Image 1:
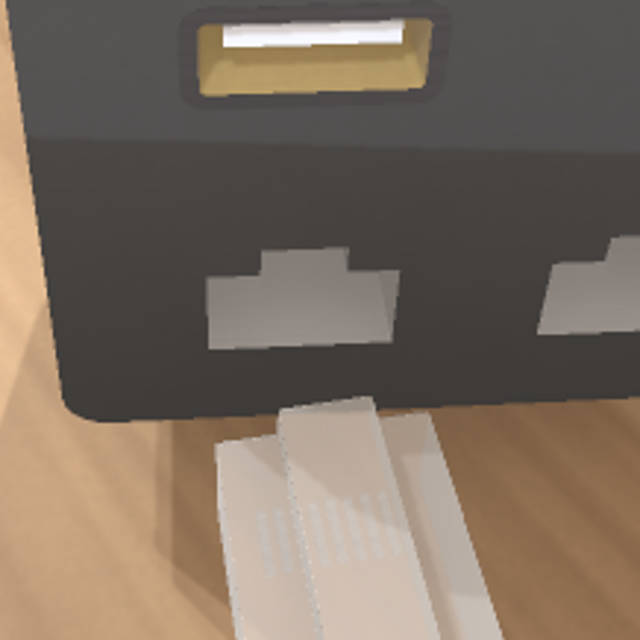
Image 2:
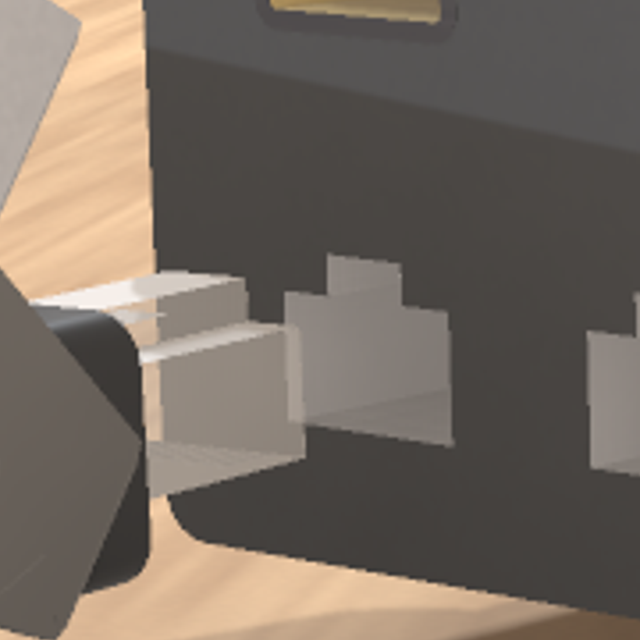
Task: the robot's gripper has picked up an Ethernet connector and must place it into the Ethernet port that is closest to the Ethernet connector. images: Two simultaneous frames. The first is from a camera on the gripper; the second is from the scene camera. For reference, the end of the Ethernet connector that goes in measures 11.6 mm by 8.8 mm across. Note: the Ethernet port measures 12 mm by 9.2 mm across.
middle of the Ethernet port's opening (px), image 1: x=302, y=310
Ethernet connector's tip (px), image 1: x=320, y=459
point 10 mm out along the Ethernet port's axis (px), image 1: x=319, y=459
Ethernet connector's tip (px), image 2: x=216, y=382
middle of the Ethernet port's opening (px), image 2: x=367, y=367
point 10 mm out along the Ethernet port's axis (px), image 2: x=223, y=396
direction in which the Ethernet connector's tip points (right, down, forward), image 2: [0.51, -0.19, 0.84]
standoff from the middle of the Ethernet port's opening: 10 mm
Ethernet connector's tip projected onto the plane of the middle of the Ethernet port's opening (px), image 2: x=366, y=352
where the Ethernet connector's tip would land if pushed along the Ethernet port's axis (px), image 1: x=302, y=302
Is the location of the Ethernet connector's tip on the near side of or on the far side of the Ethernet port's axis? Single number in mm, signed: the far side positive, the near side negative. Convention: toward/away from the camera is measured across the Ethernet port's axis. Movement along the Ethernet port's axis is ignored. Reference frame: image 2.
0
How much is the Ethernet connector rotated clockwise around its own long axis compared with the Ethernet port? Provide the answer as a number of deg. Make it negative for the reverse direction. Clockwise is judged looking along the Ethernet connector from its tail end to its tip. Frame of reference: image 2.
0
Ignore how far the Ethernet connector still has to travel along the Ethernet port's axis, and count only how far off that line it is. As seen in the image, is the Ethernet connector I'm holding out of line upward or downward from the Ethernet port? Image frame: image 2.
upward
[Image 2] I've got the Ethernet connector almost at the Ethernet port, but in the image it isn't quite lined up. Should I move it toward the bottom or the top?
bottom
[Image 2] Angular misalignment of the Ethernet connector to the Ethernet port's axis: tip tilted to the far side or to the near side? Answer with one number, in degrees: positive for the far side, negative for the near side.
6
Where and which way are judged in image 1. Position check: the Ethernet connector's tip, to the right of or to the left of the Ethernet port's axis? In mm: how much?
0 mm
